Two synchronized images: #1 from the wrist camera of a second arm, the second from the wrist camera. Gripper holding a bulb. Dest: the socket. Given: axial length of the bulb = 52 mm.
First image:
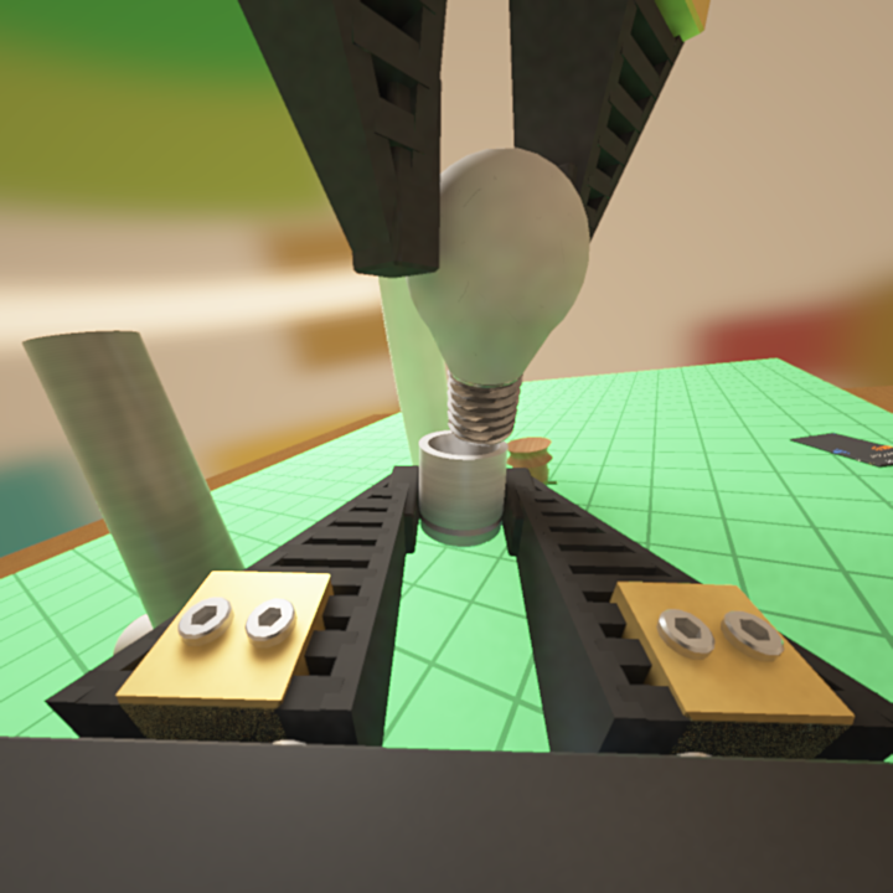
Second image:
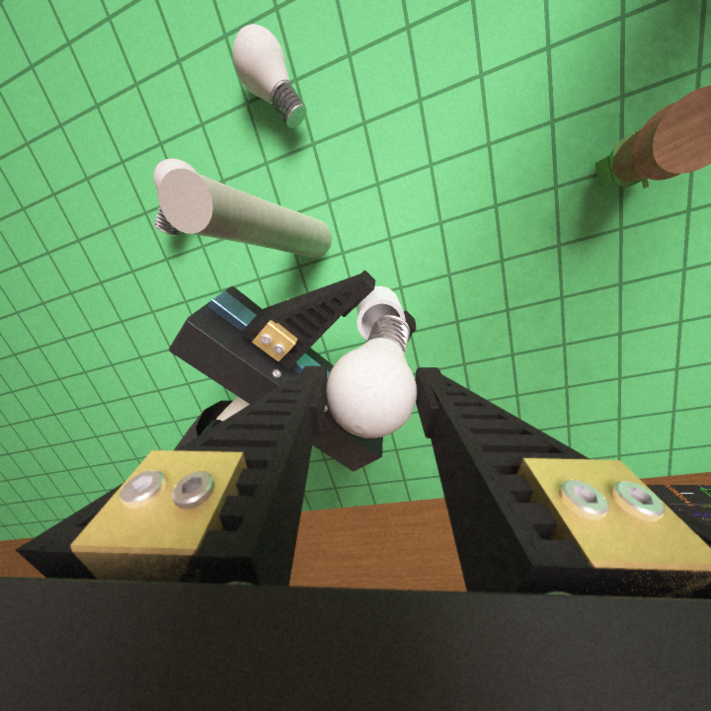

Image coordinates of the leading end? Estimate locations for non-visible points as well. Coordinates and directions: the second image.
(391, 329)
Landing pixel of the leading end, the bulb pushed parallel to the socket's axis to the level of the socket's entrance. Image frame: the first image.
(480, 441)
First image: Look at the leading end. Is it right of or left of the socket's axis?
Right
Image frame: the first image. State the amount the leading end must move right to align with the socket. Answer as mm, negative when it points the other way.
-4
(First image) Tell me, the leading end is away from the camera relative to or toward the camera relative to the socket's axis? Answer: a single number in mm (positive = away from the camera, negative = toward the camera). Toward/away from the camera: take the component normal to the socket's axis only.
2
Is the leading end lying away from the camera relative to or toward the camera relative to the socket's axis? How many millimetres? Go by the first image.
Away, 2 mm
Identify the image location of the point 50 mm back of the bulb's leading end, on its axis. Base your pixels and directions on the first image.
(500, 169)
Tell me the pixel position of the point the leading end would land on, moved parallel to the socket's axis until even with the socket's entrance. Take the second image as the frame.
(390, 326)
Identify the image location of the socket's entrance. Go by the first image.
(463, 443)
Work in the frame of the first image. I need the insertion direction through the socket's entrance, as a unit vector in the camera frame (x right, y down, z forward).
[-0.02, 0.94, 0.33]
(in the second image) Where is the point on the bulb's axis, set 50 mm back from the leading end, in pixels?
(360, 422)
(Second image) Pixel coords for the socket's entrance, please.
(381, 322)
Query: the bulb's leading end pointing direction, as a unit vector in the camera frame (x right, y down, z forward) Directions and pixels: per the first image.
[0.01, 0.75, 0.66]
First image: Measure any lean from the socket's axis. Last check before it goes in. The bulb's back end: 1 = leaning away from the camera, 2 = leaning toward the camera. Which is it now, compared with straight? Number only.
2
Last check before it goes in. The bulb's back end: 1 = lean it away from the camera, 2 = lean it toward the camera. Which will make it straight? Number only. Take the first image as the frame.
1
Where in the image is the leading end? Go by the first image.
(481, 425)
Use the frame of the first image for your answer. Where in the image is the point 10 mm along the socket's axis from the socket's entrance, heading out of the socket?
(464, 403)
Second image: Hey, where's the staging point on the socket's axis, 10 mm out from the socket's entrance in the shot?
(382, 331)
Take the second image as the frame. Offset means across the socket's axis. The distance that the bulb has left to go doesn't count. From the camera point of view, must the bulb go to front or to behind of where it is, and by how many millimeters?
To front, 3 mm
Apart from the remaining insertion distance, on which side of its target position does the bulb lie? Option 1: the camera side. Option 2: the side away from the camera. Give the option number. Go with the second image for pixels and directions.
2
